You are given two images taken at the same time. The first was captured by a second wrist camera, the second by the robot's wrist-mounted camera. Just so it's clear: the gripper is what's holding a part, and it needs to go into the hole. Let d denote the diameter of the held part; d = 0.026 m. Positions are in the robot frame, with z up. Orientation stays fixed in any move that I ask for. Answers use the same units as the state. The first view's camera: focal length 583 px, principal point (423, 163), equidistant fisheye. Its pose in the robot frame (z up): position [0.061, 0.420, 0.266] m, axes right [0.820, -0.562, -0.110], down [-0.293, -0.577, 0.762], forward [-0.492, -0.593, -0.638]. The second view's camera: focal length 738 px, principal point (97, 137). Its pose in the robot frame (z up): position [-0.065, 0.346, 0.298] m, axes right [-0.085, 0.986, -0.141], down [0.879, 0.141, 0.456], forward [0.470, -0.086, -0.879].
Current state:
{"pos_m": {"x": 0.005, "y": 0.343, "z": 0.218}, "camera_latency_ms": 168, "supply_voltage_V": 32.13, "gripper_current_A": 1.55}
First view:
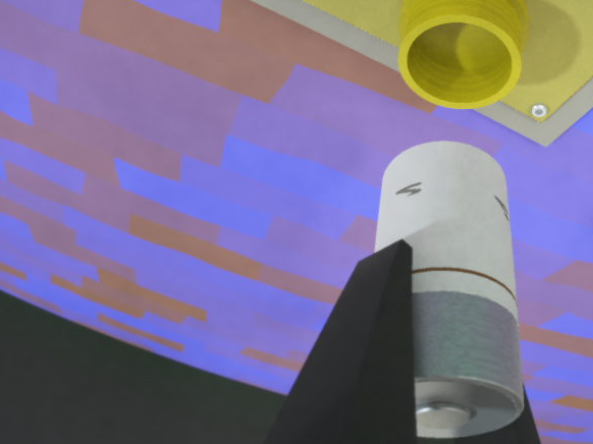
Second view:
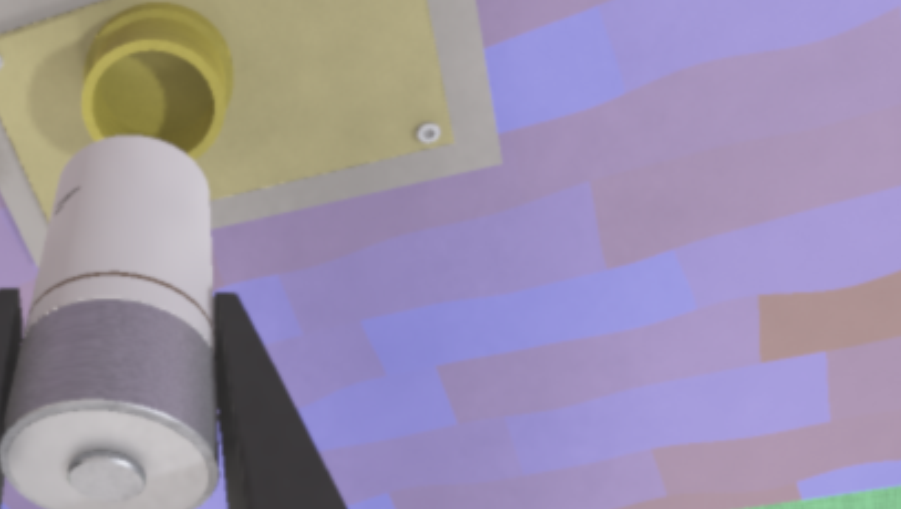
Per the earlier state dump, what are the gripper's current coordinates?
{"x": 0.005, "y": 0.343, "z": 0.218}
